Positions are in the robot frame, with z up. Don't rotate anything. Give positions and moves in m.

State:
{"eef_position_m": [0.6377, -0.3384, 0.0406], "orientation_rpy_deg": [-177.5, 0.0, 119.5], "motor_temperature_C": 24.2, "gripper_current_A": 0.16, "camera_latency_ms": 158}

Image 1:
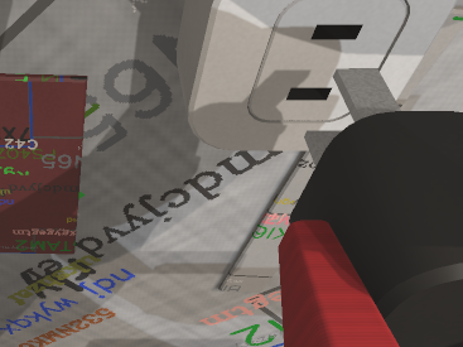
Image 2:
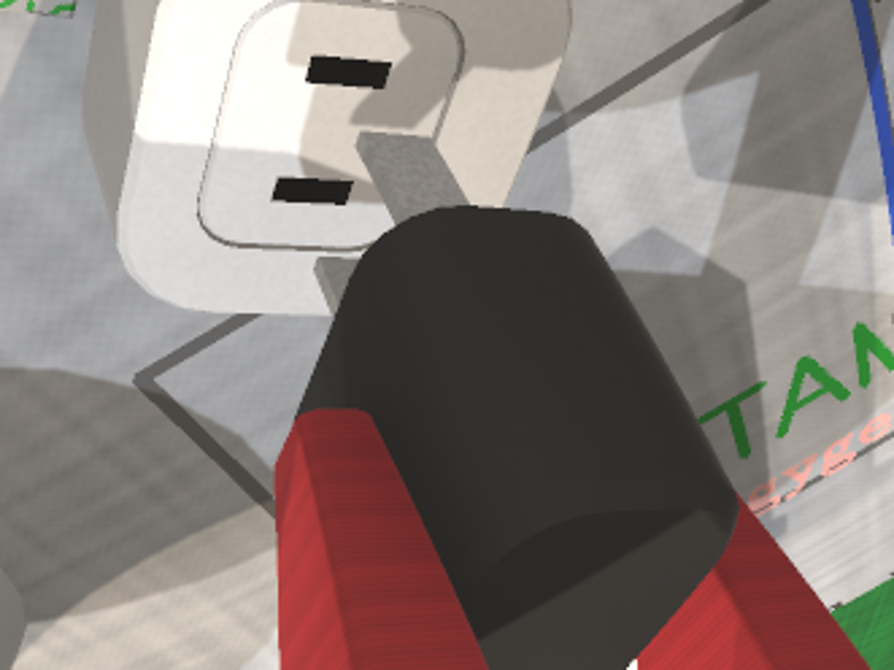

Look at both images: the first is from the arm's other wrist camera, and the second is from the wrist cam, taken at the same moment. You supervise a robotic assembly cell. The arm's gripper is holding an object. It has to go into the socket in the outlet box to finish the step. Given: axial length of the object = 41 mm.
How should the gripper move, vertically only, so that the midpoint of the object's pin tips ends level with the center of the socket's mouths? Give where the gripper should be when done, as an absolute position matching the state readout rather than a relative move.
[0.6377, -0.3384, 0.0307]
